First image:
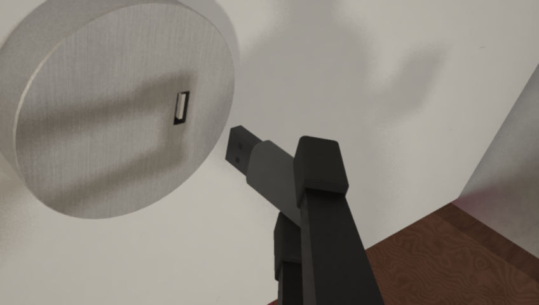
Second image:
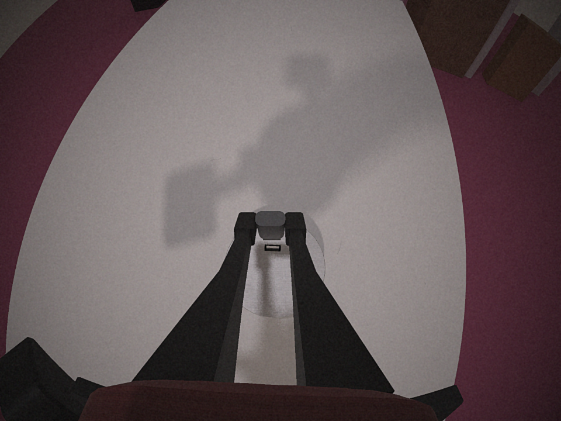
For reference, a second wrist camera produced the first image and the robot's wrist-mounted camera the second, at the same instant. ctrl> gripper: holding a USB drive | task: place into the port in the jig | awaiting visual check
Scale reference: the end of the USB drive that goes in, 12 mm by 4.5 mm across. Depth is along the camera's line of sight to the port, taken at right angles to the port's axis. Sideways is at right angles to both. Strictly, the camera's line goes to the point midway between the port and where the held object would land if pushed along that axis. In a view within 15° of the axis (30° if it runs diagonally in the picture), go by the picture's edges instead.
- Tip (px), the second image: [271, 237]
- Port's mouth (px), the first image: [181, 108]
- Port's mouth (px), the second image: [272, 247]
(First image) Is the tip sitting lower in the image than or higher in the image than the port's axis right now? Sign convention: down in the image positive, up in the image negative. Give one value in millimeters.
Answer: -2
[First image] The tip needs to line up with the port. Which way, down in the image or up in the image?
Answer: Down
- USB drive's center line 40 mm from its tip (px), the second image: [270, 218]
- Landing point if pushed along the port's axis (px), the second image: [272, 245]
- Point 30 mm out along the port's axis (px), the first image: [238, 152]
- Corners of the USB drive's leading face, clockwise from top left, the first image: [229, 127], [240, 124], [234, 155], [224, 159]
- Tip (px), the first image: [232, 142]
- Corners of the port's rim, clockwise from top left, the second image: [264, 244], [280, 245], [280, 251], [264, 250]
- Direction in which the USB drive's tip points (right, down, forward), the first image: [-0.69, -0.51, 0.52]
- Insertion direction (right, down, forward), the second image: [0.00, 0.35, 0.94]
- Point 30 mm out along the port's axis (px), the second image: [271, 238]
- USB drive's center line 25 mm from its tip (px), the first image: [287, 185]
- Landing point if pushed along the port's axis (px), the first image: [187, 106]
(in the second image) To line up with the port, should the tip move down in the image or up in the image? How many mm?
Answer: Down, 2 mm
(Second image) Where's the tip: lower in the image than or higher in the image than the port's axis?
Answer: Higher
